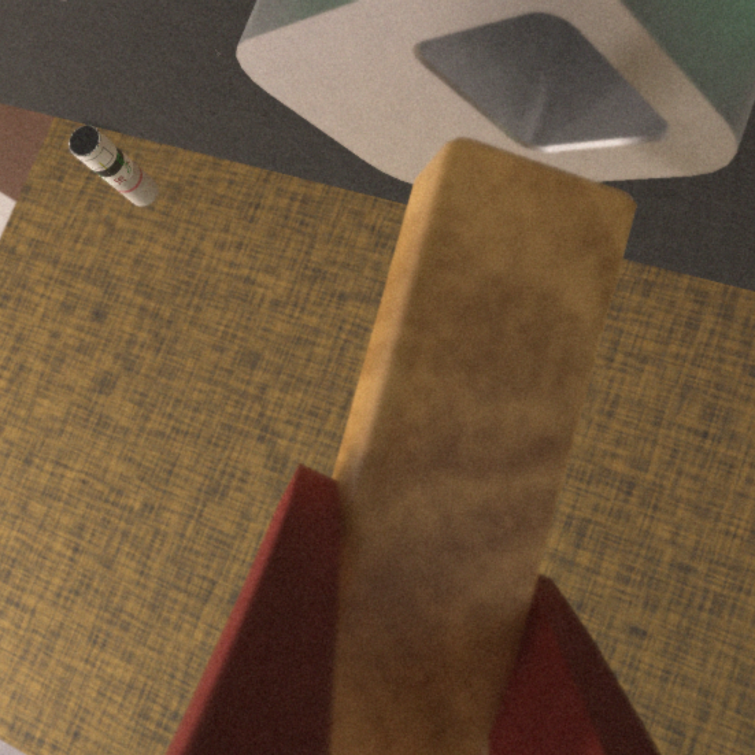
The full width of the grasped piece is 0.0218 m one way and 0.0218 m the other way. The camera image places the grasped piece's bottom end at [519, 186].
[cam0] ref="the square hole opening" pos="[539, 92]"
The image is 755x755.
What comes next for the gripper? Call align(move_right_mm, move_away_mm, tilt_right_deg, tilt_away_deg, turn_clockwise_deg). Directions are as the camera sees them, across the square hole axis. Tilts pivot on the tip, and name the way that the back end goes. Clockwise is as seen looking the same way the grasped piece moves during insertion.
align(-1.7, -3.2, -5, -5, 29)
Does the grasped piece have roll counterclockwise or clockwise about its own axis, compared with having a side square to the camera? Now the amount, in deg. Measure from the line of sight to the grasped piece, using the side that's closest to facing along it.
14° clockwise
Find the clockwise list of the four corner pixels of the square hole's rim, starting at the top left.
[407, 48], [554, 10], [676, 136], [528, 151]
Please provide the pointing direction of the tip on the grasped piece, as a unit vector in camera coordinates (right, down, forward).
[0.26, -0.96, 0.04]
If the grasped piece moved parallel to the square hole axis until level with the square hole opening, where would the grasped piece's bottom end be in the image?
[548, 109]
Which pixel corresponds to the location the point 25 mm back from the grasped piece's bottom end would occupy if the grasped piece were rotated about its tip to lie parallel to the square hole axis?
[444, 387]
